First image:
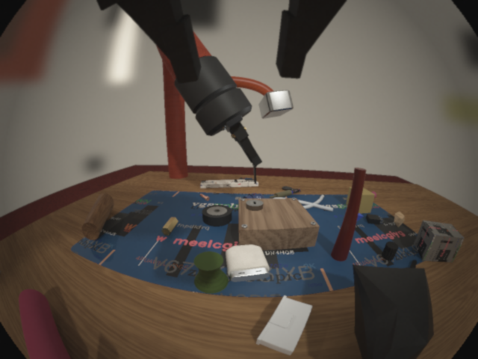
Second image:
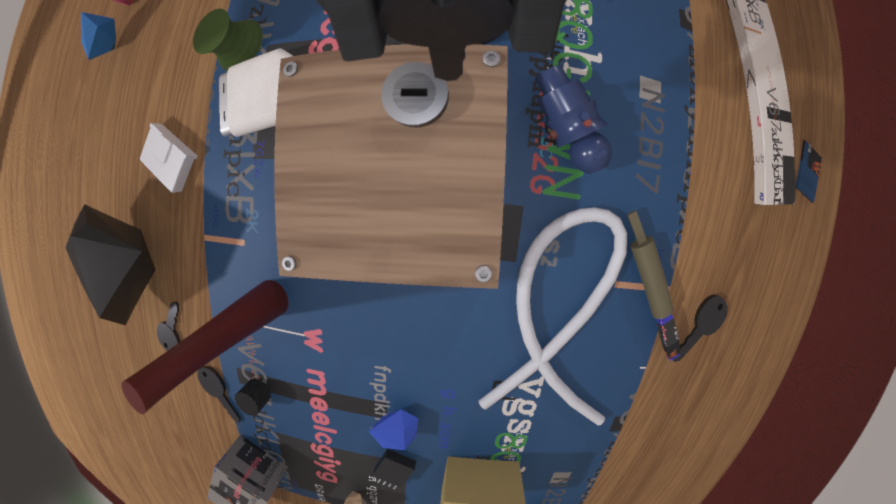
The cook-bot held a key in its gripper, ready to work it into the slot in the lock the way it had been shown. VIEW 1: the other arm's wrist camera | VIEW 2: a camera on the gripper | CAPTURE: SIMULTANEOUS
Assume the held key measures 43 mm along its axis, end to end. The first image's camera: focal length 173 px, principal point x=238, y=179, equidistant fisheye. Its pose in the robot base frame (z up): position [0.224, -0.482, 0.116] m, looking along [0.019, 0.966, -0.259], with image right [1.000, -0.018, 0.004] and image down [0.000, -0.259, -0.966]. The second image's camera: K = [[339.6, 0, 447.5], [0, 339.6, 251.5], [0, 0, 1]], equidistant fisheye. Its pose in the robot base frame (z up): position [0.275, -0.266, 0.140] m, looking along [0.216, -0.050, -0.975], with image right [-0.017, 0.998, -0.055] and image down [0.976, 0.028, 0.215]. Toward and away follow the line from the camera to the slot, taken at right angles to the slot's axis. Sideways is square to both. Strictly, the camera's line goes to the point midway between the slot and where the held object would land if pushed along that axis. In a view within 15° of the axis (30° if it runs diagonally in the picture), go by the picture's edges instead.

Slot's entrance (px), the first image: x=254, y=202
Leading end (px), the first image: x=255, y=183
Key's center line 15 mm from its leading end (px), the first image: x=254, y=172
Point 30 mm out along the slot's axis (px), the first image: x=255, y=179
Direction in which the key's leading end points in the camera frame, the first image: [0.06, 0.97, 0.24]
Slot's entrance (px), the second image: x=414, y=92
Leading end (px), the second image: x=451, y=76
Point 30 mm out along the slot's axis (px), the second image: x=394, y=62
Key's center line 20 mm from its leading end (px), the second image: x=448, y=43
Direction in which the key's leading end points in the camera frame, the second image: [0.03, -0.15, 0.99]
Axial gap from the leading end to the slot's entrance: 21.2 mm
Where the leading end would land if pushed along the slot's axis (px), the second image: x=454, y=96
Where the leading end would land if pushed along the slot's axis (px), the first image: x=254, y=198
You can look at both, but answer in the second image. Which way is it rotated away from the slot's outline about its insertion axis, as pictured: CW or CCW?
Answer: CCW
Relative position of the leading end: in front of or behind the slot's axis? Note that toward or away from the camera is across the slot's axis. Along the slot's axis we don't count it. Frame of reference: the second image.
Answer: In front
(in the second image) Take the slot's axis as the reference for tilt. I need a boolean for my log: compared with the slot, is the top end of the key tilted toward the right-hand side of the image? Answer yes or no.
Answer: yes
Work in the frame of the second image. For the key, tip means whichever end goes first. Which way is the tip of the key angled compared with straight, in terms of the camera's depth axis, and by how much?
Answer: Toward the camera, 2.9°
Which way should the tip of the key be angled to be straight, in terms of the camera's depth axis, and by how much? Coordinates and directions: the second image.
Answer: Away from the camera, 2.9°
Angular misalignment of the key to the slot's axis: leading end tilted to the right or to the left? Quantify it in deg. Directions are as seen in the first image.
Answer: 3.7° right
